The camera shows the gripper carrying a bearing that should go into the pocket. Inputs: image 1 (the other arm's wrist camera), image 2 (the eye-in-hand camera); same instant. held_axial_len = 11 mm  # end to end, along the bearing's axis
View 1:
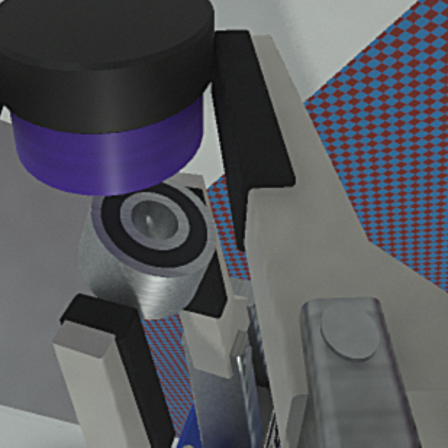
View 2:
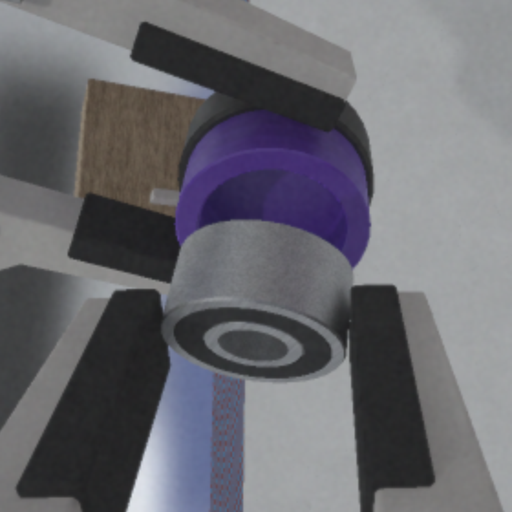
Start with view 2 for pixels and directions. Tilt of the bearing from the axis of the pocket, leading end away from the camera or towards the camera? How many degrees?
towards, 17°
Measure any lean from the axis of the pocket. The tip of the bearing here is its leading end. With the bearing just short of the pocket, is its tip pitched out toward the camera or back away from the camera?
Out toward the camera
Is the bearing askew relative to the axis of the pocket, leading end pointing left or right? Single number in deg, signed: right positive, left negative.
5
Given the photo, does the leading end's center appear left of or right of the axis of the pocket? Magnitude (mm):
left, 0.6 mm
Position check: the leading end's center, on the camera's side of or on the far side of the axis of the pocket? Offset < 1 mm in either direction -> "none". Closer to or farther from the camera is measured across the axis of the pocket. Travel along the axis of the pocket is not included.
camera's side
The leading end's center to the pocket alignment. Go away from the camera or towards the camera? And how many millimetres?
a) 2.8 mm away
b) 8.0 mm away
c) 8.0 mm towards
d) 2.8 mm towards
b
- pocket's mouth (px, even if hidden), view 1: (110, 129)
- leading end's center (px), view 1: (154, 219)
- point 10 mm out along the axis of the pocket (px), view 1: (114, 173)
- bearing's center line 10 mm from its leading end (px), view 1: (140, 255)
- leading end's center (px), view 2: (266, 271)
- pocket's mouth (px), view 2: (273, 232)
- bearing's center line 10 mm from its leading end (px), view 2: (255, 335)
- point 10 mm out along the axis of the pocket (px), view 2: (270, 272)
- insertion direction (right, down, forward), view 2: [-0.03, -0.63, 0.77]
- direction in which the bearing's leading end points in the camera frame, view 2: [0.10, -0.82, 0.57]
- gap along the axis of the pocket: 18.6 mm
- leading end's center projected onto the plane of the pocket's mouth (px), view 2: (272, 193)
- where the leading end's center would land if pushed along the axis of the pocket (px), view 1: (151, 140)
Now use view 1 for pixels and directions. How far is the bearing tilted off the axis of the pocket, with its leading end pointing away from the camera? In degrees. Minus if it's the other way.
-2
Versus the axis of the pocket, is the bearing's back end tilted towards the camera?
no
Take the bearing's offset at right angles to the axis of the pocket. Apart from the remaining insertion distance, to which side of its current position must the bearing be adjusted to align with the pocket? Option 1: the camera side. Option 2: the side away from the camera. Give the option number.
2
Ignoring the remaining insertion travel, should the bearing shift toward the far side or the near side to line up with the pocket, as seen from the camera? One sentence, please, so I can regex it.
It should shift toward the far side.
